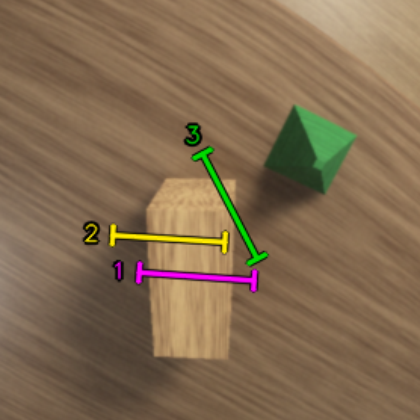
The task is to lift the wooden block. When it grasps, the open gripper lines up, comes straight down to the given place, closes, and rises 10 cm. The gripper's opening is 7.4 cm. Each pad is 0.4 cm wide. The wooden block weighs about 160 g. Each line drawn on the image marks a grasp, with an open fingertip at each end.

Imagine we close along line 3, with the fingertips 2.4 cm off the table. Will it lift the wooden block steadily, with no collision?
No
